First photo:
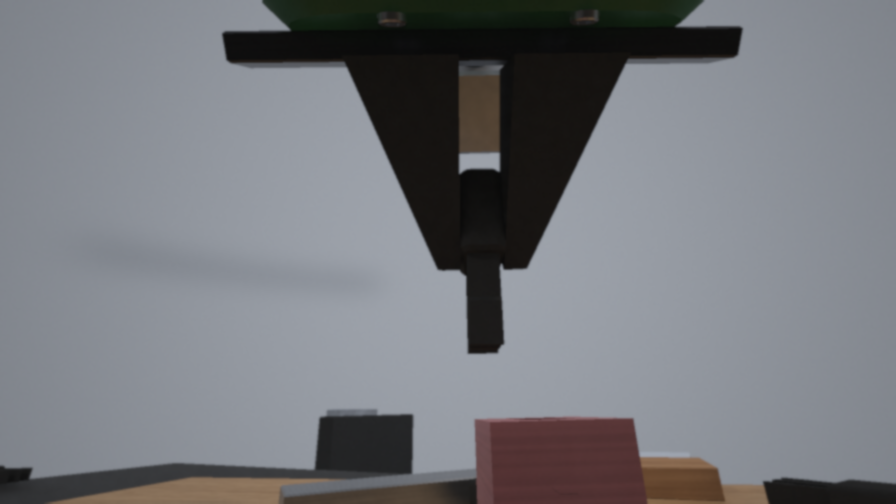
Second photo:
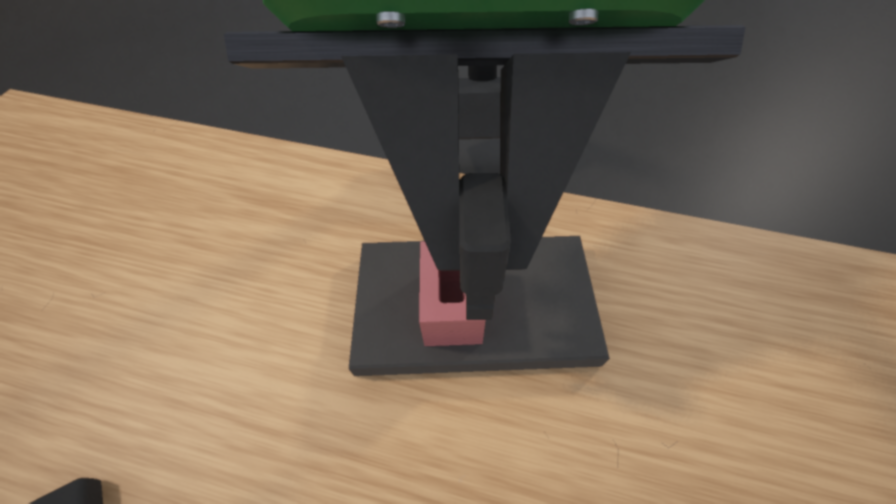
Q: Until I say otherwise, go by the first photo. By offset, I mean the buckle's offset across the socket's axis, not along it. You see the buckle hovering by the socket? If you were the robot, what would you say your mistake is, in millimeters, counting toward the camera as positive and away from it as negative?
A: -12.9 mm
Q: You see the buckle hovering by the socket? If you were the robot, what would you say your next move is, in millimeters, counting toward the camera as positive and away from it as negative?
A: +12.9 mm
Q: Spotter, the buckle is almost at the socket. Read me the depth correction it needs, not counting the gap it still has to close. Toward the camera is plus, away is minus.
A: +12.9 mm
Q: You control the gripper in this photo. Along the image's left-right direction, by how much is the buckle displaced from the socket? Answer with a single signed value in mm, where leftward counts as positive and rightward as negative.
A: +10.2 mm
